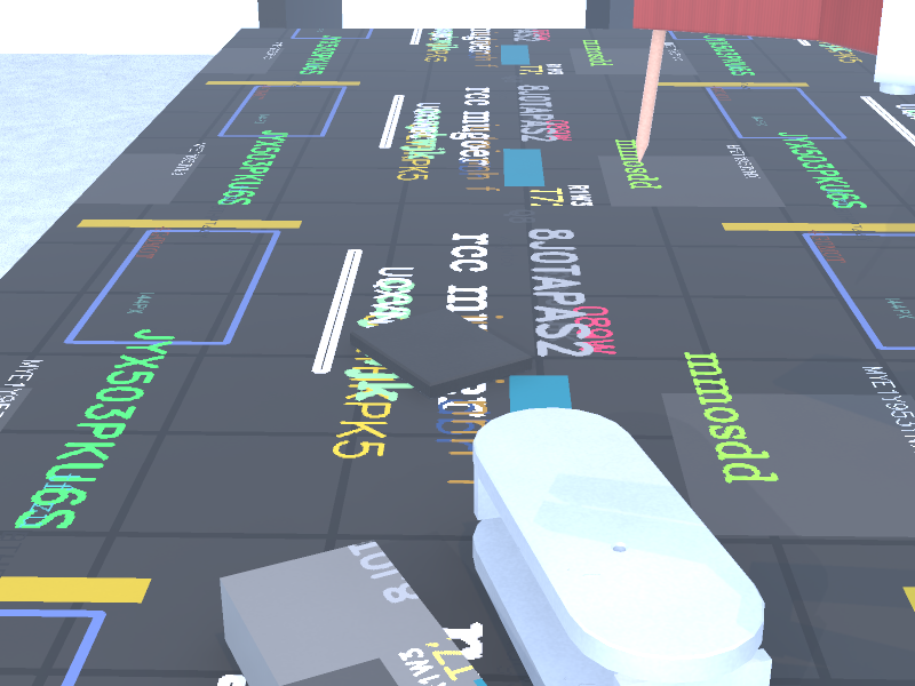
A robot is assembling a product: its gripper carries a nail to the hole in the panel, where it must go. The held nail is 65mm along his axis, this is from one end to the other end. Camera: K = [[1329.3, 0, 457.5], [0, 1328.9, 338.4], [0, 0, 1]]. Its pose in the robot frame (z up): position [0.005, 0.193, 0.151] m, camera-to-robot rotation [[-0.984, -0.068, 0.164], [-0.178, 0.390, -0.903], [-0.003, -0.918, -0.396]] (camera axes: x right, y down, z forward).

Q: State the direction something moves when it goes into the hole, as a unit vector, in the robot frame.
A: [0.00, 0.00, -1.00]
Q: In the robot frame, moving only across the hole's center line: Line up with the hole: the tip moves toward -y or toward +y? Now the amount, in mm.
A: 0 mm
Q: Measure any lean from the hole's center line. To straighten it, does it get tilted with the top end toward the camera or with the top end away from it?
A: Top toward
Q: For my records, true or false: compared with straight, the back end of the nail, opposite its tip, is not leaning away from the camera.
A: False
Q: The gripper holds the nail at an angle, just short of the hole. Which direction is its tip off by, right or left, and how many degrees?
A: Left, 6 degrees
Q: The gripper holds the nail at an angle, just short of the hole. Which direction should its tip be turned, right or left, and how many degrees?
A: Right, 6 degrees
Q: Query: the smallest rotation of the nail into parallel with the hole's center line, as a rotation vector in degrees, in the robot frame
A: [-2, 6, 0]
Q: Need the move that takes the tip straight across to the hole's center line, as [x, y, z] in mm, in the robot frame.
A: [-0.1, -0.1, 0.0]
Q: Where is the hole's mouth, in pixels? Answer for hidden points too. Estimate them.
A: x=619, y=547
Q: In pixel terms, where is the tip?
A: x=639, y=162
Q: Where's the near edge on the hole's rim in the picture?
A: x=619, y=550
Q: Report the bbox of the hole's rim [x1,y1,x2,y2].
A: [612, 543, 626, 550]
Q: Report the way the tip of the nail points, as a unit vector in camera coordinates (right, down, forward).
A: [-0.10, 0.92, 0.38]
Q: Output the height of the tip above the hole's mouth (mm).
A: 68 mm
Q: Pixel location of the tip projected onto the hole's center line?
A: x=639, y=161
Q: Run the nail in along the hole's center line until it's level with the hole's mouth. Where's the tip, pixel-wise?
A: x=618, y=547
